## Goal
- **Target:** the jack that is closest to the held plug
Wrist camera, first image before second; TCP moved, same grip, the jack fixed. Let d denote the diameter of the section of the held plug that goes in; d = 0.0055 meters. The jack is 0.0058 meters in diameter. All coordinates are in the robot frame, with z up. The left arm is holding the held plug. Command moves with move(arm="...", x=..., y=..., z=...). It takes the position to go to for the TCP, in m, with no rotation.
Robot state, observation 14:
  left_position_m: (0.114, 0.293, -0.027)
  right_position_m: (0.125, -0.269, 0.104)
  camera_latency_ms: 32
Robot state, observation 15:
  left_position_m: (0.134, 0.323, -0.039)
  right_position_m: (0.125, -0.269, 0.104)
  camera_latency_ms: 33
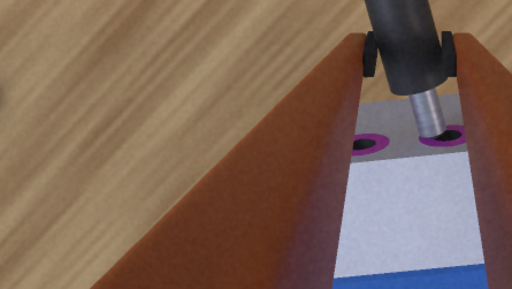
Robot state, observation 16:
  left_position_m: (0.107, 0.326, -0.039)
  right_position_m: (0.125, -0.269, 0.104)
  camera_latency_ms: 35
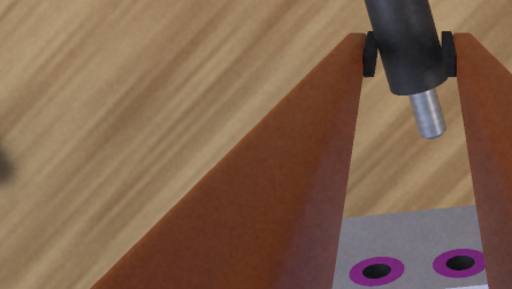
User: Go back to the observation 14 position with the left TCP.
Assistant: move(arm="left", x=0.114, y=0.293, z=-0.027)
